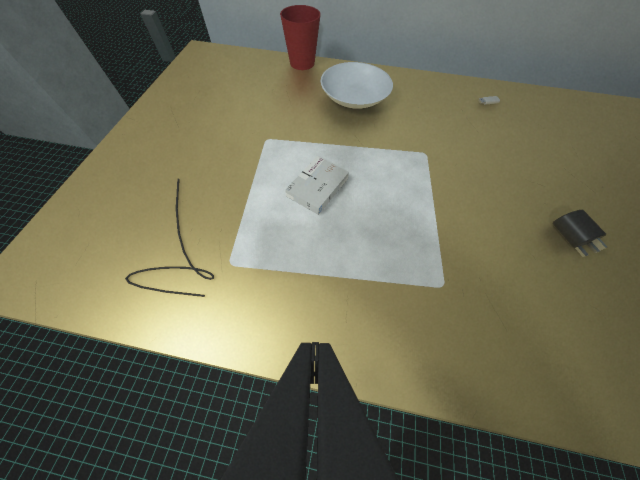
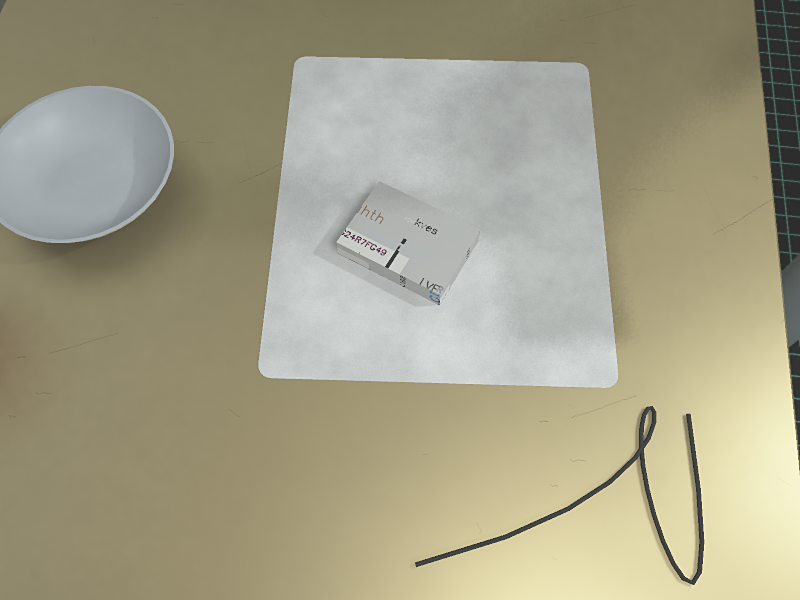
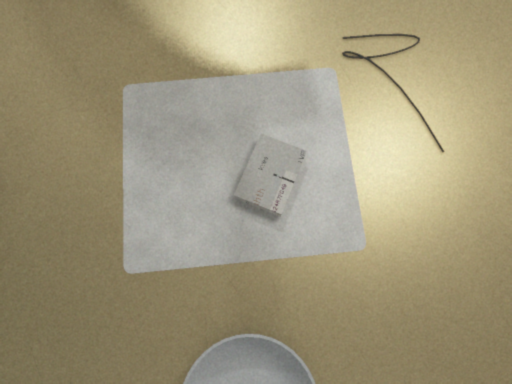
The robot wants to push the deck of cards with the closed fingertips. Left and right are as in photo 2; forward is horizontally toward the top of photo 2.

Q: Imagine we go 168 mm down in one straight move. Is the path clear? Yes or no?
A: No
